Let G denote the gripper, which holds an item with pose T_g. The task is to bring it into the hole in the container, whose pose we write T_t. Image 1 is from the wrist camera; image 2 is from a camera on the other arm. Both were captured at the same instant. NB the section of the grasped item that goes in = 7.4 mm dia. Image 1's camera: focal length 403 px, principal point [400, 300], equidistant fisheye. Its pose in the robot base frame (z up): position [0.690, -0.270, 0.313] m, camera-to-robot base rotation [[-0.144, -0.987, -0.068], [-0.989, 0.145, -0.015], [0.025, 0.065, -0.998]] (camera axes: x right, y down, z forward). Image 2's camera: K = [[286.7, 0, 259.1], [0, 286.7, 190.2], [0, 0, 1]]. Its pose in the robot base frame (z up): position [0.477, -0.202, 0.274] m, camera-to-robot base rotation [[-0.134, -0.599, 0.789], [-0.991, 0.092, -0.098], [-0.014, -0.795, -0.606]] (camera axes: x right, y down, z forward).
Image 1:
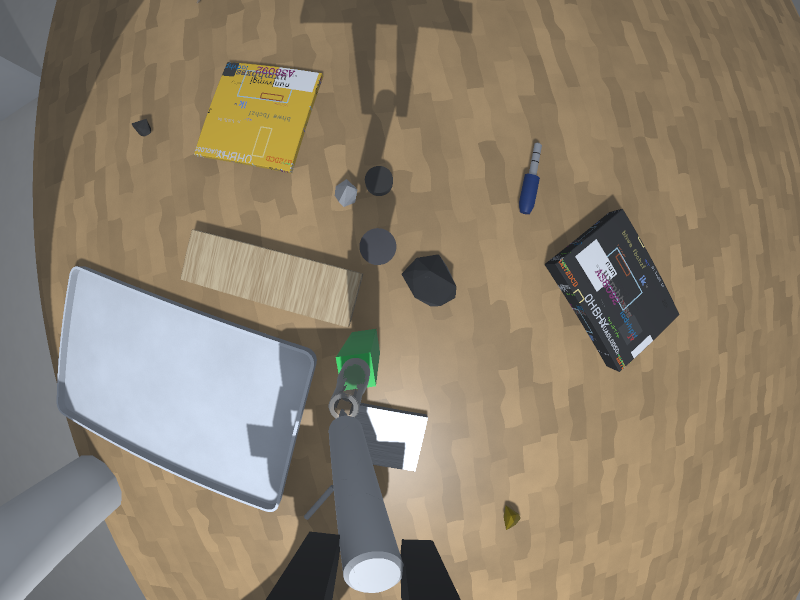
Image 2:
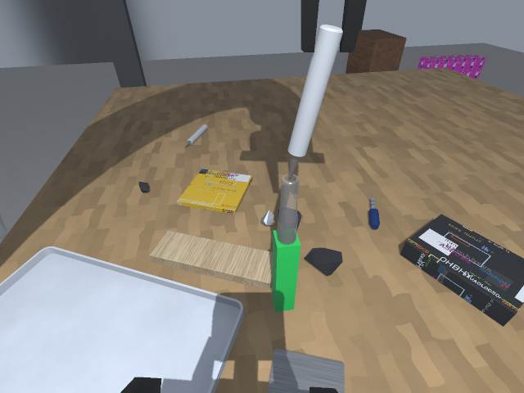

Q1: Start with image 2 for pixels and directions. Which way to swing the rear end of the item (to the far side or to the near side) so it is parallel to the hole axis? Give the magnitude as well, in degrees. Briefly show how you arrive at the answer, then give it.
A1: If it were straight, the item would be seen about 56° from end-on
It's seen about 55° from end-on
Its rear end leans 56 - 55 = 1° to the near side, so its tip points to the far side
=> 1° to the far side

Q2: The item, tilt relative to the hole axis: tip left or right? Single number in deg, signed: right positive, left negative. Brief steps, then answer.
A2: Tip at [289, 176]
50 mm back along its center line: [308, 109]
If it were straight, that would be at [294, 106]
The difference has a component of 14.8 px right
At about 1.7 px/mm, that's 14.8 / 1.7 = 8.7 mm
Its rear end leans asin(8.7 / 50) = 10° that way, so its tip points left
=> -10
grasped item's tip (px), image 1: [342, 410]
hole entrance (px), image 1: [343, 407]
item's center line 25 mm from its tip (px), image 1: [346, 436]
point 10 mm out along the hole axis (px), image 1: [340, 415]
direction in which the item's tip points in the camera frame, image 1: [-0.20, -0.10, 0.98]
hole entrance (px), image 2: [290, 178]
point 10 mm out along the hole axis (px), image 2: [291, 166]
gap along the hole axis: 2.2 mm
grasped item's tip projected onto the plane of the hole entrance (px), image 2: [289, 178]
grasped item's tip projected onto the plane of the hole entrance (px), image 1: [342, 409]
